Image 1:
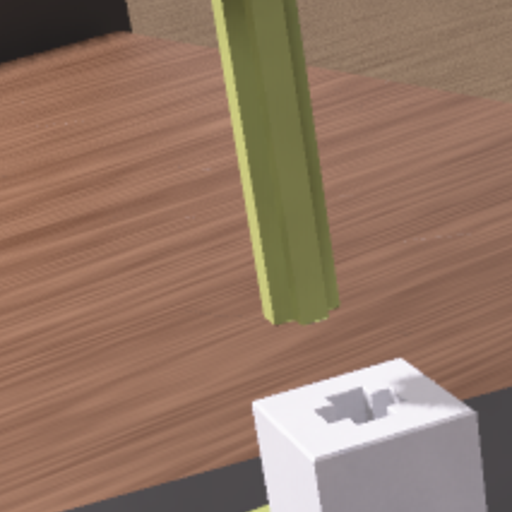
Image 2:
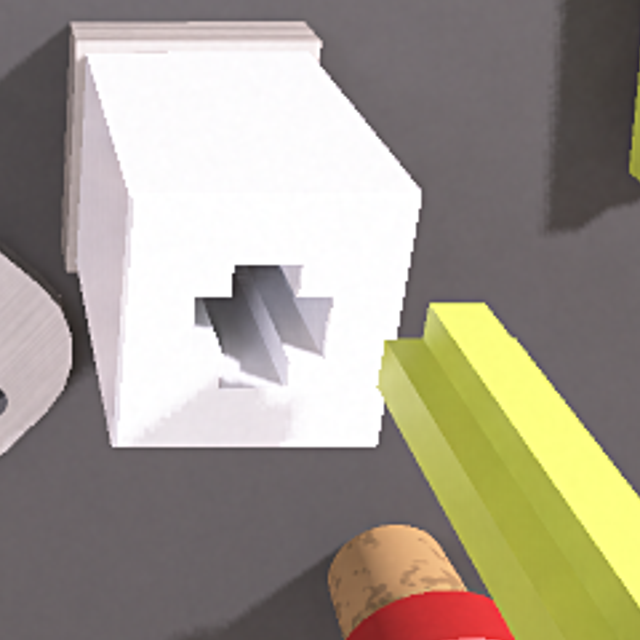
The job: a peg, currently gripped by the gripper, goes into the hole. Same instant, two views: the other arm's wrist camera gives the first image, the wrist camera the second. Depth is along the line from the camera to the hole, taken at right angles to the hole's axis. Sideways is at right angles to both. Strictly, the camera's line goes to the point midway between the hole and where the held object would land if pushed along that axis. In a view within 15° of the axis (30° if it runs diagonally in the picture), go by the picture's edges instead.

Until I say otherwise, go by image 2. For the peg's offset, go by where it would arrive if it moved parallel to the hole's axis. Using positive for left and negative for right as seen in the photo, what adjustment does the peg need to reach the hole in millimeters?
+10 mm
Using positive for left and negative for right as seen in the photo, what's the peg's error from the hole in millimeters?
-10 mm
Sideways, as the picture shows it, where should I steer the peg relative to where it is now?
Further left
